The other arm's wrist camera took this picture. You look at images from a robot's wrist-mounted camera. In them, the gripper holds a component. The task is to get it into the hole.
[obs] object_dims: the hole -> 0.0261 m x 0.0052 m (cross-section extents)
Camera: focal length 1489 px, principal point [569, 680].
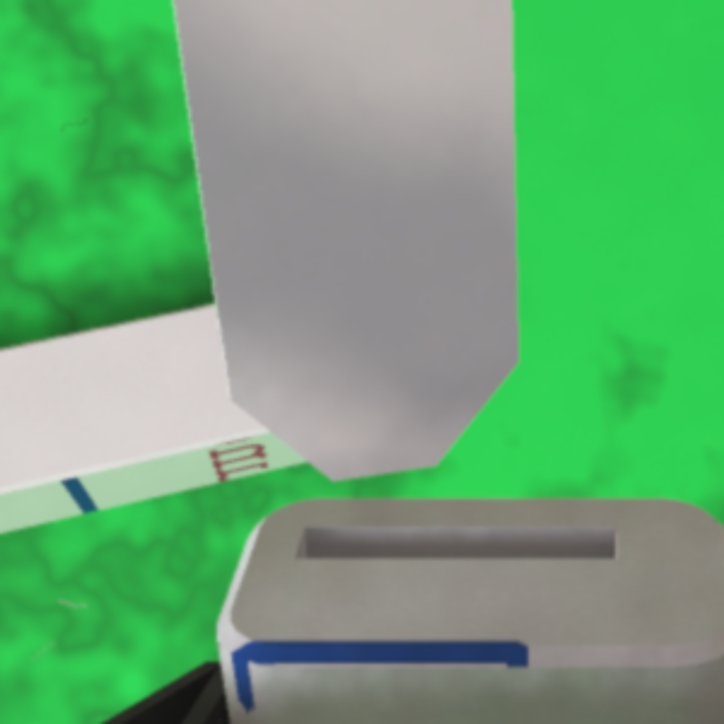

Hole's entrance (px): [457, 543]
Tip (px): [384, 471]
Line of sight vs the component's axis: 63 deg
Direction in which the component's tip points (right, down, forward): [0.00, 0.81, 0.58]
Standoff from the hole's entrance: 7.1 mm
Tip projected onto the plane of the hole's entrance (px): [390, 549]
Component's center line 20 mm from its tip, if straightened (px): [364, 219]
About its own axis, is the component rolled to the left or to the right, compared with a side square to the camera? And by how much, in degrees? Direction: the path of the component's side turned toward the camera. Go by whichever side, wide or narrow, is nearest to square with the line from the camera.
10 deg right
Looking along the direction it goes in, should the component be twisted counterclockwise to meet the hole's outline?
No.
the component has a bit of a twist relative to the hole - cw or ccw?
ccw
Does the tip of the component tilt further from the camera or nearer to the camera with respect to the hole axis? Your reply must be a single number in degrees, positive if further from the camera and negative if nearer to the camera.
1
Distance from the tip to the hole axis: 5.6 mm
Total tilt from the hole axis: 1 deg
